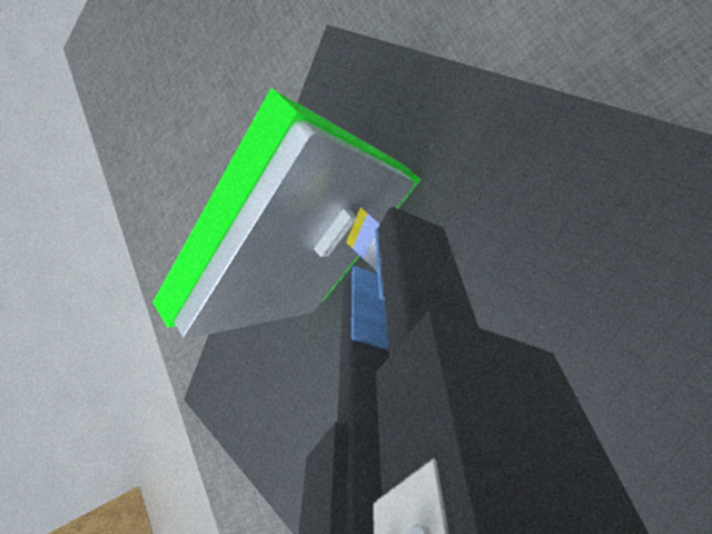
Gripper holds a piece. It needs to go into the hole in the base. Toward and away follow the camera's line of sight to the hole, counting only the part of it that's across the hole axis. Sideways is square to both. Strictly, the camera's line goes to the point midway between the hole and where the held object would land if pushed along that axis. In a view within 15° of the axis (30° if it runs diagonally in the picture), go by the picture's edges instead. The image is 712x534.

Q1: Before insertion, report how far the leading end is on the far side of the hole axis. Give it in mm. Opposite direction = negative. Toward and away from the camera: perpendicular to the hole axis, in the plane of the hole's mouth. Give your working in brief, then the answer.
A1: Leading end at (353, 225), hole at (339, 237)
Gap along the axis ≈ 8.0 mm
Pushed straight in, it lands at (340, 212)
Its miss has a component of 17.5 px closer to the camera
Scale that way ≈ 1.16 px/mm
Offset = 17.5 / 1.16 = 15.1 mm
=> -15.1
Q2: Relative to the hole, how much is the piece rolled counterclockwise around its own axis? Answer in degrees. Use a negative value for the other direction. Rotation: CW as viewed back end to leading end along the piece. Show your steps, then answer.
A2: Across its leading end, its midline runs from (346, 241) to (360, 208)
Matched to the hole, that would run from (341, 242) to (365, 207)
So it's rolled about 22° counterclockwise
=> 22
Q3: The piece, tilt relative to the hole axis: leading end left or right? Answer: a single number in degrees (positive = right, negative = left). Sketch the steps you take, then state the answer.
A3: Leading end at (353, 225)
10 mm back along its center line: (371, 242)
If it were straight, that would be at (370, 243)
The difference has a component of 1.5 px right
At about 2.74 px/mm, that's 1.5 / 2.74 = 0.5 mm
Its back end leans asin(0.5 / 10) = 3° that way, so its leading end points left
=> -3
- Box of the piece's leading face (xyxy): [346, 207, 361, 241]
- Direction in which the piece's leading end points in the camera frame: [-0.66, -0.65, 0.38]
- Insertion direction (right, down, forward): [-0.63, -0.69, 0.36]
